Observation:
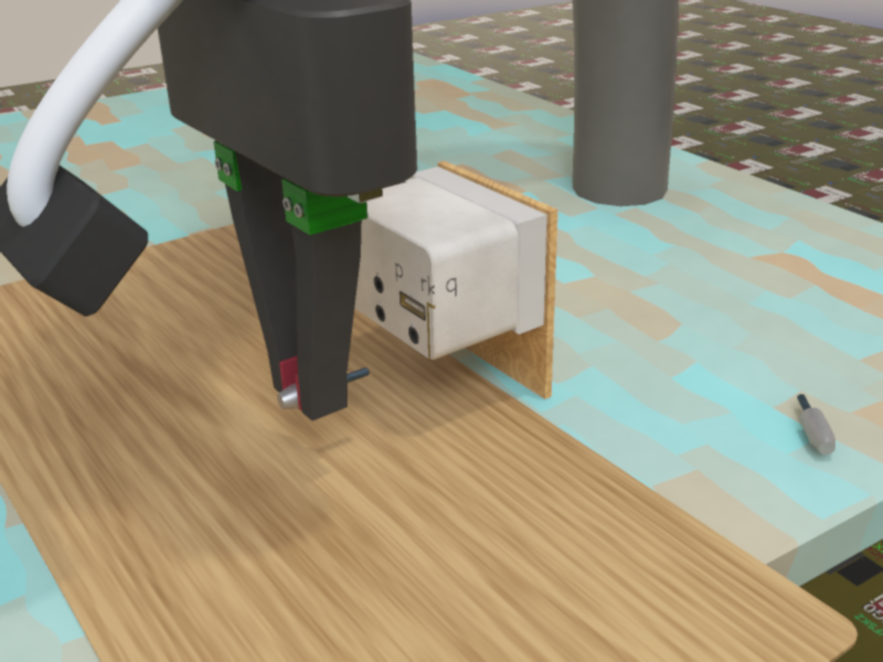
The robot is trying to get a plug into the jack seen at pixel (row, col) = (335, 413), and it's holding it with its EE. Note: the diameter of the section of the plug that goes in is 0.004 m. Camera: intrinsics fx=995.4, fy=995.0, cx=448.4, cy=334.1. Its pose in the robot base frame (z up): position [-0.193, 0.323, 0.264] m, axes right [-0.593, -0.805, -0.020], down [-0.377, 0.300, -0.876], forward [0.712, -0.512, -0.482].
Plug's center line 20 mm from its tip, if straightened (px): (328,385)

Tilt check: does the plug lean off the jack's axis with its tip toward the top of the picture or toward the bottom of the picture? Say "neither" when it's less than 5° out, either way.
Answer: neither

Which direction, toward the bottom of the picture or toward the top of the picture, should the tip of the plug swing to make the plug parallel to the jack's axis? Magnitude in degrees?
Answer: 1° up

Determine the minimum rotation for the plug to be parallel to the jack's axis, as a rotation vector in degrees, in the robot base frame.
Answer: [0, 0, 2]
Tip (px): (367,371)

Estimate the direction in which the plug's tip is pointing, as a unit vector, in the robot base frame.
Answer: [-0.03, -1.00, 0.00]
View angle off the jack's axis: 61°
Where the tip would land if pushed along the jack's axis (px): (412,354)

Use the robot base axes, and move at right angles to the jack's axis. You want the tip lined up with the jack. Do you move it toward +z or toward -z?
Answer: +z

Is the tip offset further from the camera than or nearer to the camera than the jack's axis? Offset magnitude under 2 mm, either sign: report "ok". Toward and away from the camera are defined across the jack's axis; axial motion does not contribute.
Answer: Further
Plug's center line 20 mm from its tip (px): (328,385)

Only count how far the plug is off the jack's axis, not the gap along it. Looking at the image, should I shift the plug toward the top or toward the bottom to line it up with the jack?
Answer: Shift it toward the top of the image.
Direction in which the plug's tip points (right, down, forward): [0.82, -0.29, 0.49]
